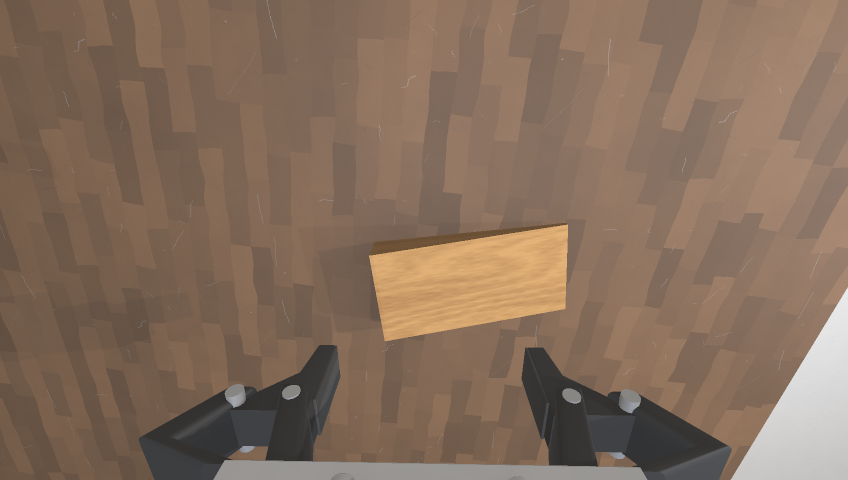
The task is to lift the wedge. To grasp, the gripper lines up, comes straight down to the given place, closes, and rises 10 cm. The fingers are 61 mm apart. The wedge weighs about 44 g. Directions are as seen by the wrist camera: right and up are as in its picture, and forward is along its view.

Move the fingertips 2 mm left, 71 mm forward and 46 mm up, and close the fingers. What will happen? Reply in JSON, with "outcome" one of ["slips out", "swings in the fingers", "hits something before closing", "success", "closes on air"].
{"outcome": "closes on air"}
